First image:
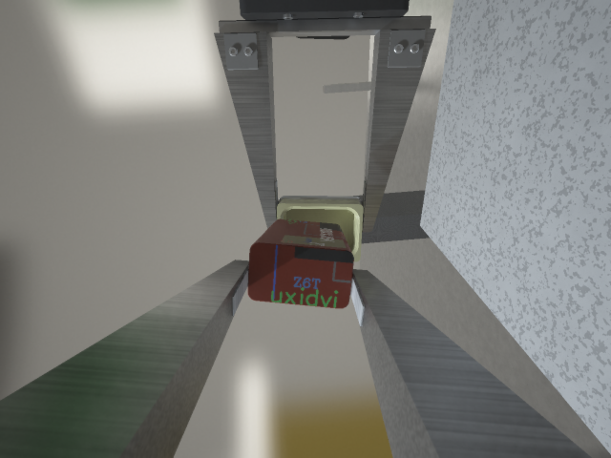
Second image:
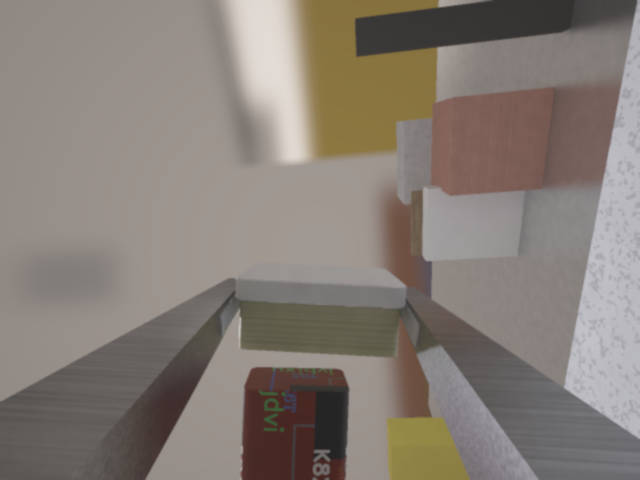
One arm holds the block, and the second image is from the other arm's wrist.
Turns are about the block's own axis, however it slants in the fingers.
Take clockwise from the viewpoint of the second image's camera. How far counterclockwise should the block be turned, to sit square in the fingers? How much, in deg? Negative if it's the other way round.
-0.2
